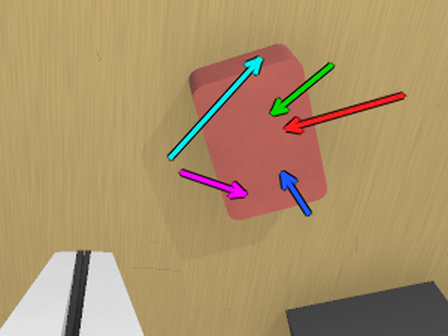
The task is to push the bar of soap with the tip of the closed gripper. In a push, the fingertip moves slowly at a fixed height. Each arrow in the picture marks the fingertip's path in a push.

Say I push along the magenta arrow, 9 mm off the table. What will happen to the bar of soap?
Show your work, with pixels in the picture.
The push goes from [182, 172] to [243, 193].
In the picture, it goes mostly right.
The center of mass is at [257, 135].
The push's line passes below the center of mass.
Pushing right, below the center of mass, turns it counterclockwise.
Answer: It slides, and turns counterclockwise by about 25° (seen from above).
